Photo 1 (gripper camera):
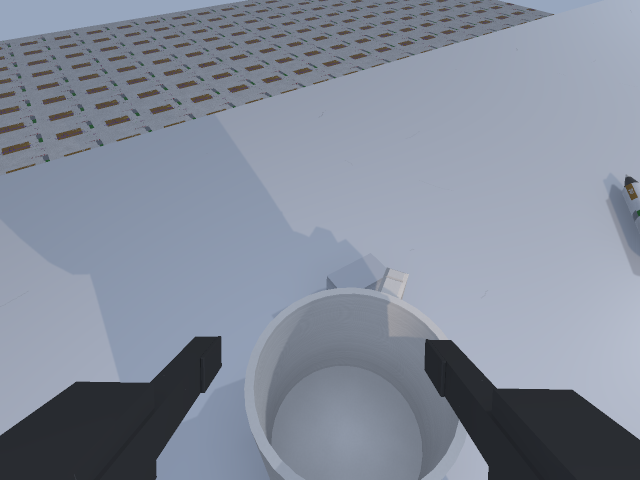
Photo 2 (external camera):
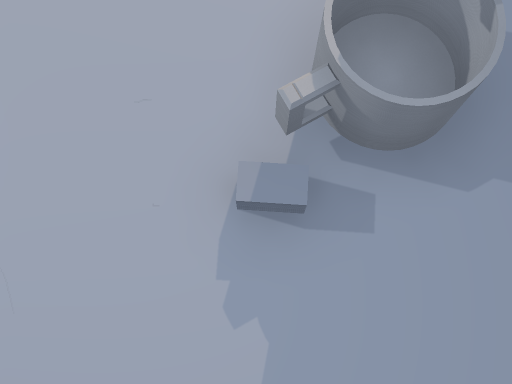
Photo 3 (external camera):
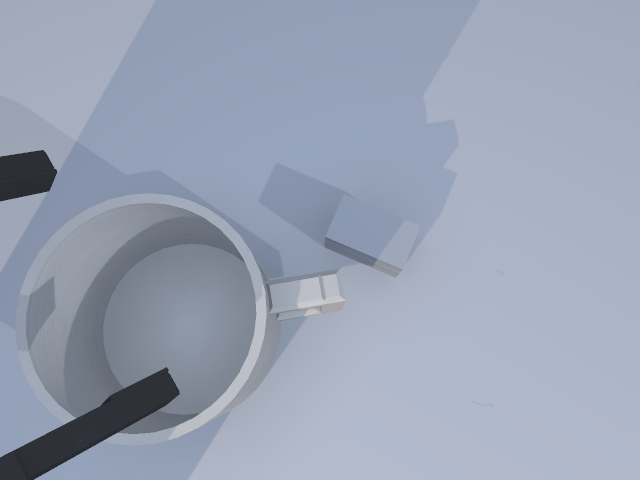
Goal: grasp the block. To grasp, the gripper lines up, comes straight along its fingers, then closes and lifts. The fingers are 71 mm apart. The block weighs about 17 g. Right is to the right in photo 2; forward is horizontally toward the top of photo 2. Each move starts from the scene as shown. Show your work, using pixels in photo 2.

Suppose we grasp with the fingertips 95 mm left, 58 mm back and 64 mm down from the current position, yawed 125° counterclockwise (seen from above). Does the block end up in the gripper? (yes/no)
Open fingertips: [229, 249] and [239, 114]
Their height above the table: 29 mm
Way in: clear.
Between the pads: nothing. They close 4 mm short of it.
Answer: no

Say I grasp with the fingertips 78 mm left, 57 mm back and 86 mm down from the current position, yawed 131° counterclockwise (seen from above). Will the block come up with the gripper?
Open fingertips: [263, 124] and [270, 252]
Their height above the table: 7 mm
Way in: clear.
The fingers overlap it by 24 mm from their tips.
Width at the pads: 23 mm
Once gripped, the pads press on it head-on.
Weight: about 17 g
Center of mass: [272, 187]
The pads can hold that.
Answer: Yes

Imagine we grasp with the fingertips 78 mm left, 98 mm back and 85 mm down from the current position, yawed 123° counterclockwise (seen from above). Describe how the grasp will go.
Open fingertips: [261, 331] and [271, 198]
Their height above the table: 8 mm
Way in: a finger hits the block at [238, 174].
Answer: A finger hits the block on the way in.
